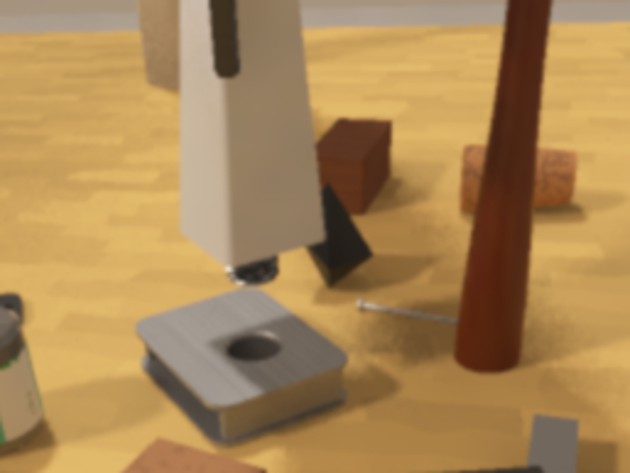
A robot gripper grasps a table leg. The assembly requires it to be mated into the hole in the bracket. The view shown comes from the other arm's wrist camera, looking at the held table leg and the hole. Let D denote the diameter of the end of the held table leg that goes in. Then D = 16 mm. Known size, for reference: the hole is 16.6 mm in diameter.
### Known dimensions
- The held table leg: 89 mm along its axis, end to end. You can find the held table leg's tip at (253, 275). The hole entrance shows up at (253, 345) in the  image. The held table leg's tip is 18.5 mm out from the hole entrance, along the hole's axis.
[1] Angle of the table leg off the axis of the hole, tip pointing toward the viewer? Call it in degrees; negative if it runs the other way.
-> -1
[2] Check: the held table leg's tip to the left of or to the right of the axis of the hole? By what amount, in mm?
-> 1 mm right
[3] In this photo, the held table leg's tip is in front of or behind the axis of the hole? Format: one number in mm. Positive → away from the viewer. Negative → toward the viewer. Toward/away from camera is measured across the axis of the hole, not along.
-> 9
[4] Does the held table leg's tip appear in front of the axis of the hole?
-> no
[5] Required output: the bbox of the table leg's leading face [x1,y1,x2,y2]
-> [228, 264, 277, 286]
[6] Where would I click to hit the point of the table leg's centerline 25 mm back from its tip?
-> (248, 192)
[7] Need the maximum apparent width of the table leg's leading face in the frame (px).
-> 49
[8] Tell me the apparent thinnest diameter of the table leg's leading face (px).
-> 22
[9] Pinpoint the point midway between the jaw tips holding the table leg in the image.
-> (242, 56)
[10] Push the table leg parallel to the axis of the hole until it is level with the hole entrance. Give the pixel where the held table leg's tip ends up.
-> (256, 330)
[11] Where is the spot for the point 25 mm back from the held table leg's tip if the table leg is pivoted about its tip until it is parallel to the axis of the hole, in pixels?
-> (247, 192)
